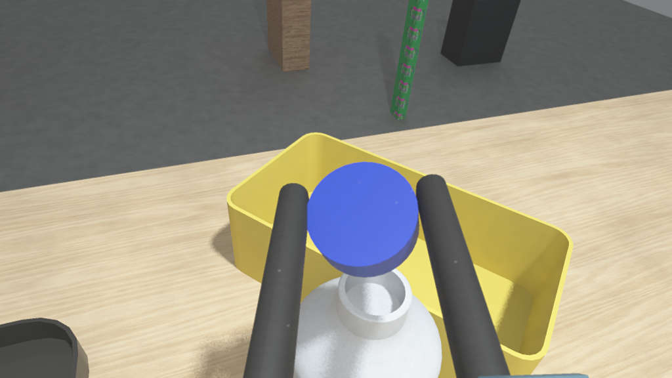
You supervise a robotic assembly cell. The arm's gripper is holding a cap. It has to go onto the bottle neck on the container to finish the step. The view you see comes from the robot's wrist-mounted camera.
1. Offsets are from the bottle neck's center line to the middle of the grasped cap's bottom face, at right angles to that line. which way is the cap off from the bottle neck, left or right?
left
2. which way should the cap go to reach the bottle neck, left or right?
right
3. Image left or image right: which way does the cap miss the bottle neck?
Image left
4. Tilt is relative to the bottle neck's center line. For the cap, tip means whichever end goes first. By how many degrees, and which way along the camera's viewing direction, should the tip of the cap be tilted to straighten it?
26.3° toward the camera
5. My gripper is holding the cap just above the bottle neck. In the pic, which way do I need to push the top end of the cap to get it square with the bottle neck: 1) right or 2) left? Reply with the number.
1
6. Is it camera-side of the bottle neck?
Yes.
